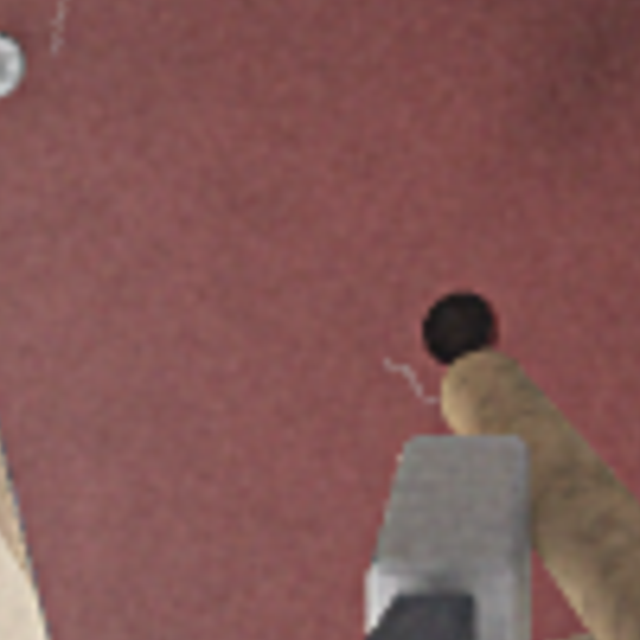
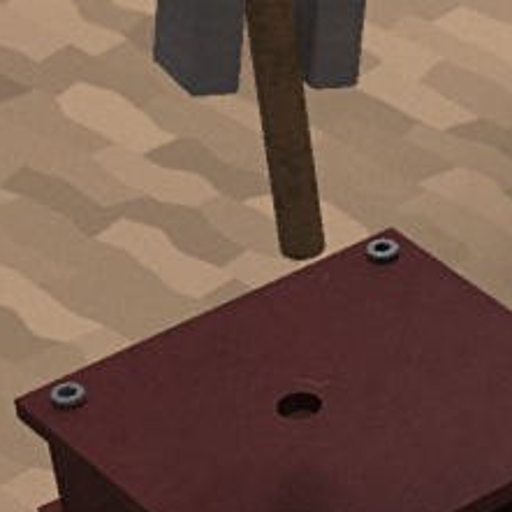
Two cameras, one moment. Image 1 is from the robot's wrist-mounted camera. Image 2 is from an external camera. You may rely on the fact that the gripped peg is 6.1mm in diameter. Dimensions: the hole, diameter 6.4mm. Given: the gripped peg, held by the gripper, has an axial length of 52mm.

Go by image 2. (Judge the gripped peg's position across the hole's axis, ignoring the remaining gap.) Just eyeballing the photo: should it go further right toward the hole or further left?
It should go further left.
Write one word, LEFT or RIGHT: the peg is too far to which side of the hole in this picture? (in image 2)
RIGHT
